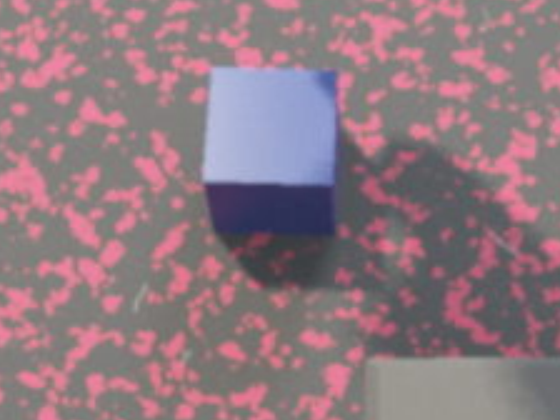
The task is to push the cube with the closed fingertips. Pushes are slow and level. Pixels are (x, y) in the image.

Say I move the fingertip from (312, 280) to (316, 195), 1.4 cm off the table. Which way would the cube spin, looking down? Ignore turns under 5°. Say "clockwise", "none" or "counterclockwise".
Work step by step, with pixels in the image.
In the image, it goes mostly up.
The center of mass is at (274, 152).
The push's line passes right of the center of mass.
Pushing up, right of the center of mass, turns it counterclockwise.
Answer: counterclockwise
